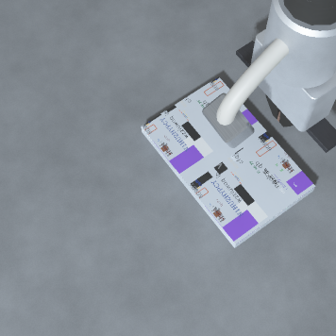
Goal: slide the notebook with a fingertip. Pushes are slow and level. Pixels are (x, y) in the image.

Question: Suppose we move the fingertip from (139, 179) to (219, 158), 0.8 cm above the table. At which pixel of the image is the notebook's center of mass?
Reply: (226, 158)

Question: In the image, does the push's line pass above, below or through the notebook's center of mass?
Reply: Through it

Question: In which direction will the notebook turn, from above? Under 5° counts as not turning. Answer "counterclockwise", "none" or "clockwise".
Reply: none
